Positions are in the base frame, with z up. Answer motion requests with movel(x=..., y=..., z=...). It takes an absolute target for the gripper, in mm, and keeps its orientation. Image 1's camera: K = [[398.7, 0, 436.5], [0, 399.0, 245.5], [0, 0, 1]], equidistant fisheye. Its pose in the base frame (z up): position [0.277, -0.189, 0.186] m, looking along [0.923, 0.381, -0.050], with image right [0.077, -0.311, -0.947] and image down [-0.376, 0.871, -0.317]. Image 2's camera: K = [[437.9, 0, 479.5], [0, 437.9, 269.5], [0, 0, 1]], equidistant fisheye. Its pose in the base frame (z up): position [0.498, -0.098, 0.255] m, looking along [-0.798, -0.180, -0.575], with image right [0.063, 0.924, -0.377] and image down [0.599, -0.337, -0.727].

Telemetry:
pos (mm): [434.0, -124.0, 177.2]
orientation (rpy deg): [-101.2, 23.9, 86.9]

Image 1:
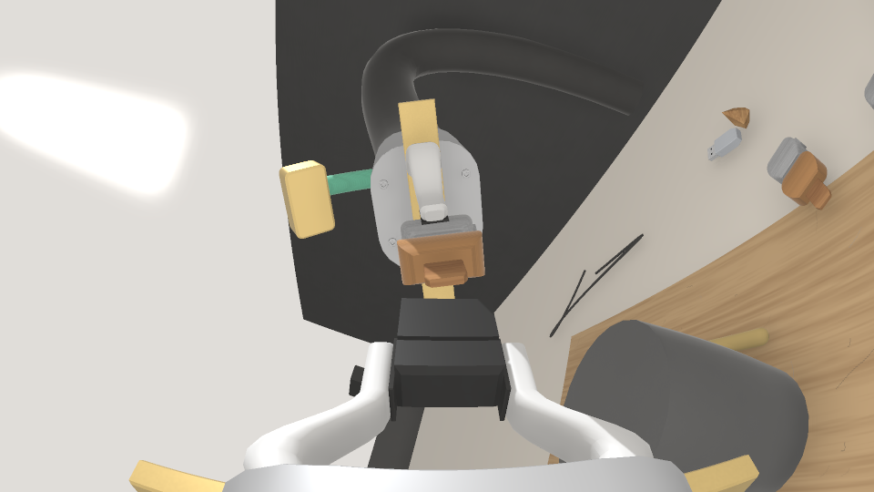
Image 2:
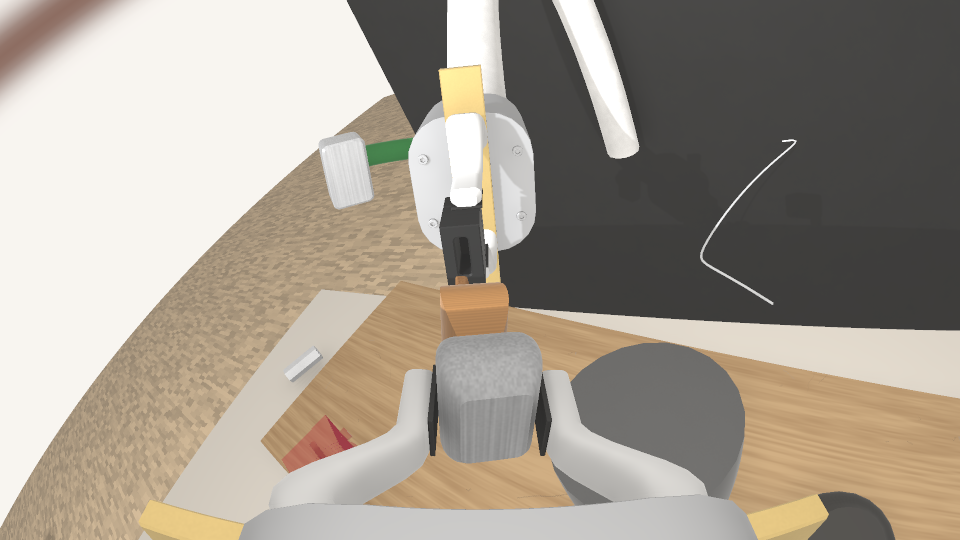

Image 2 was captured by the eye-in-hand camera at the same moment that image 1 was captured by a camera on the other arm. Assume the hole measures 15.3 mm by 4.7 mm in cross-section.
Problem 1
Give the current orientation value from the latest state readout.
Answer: [-101.2, 23.9, 86.9]

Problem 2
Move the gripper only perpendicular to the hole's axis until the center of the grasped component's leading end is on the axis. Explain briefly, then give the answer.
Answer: Now at [434.0, -124.0, 177.2]
Move by [-0.1, 0.5, 0.9]
x: 434.0 - 0.1 = 433.9
y: -124.0 + 0.5 = -123.5
z: 177.2 + 0.9 = 178.1
Answer: movel(x=433.9, y=-123.5, z=178.1)

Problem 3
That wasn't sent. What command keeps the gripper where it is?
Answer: movel(x=434.0, y=-124.0, z=177.2)
